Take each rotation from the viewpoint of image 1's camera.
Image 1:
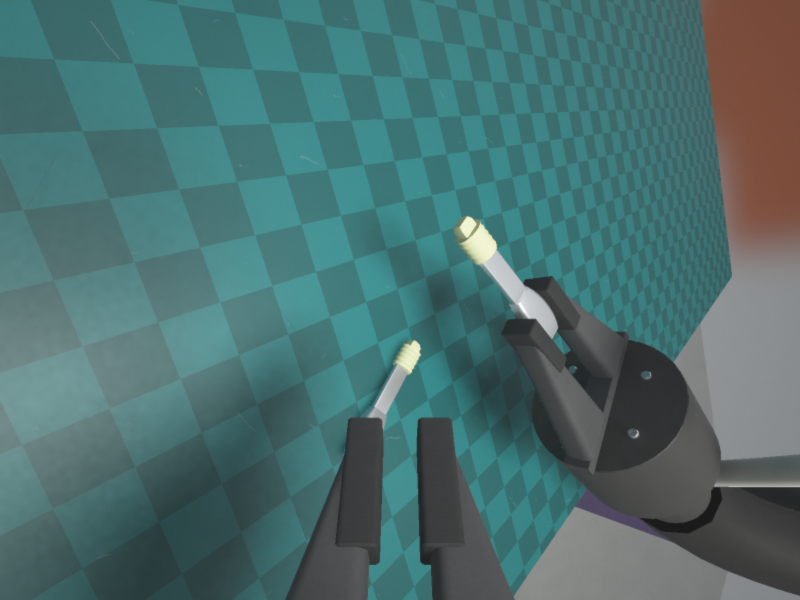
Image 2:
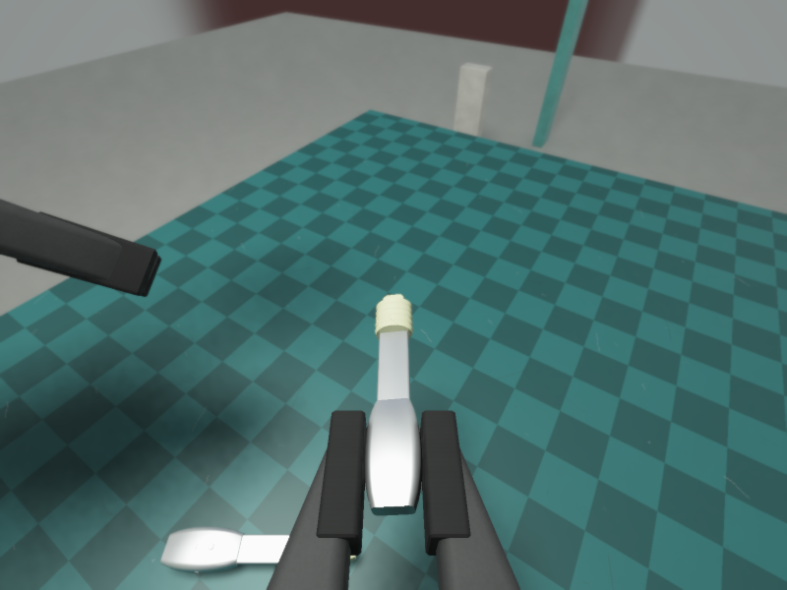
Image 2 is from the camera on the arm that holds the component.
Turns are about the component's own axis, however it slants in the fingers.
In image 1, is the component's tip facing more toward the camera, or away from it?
toward

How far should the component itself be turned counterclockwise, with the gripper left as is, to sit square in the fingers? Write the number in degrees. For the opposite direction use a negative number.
8
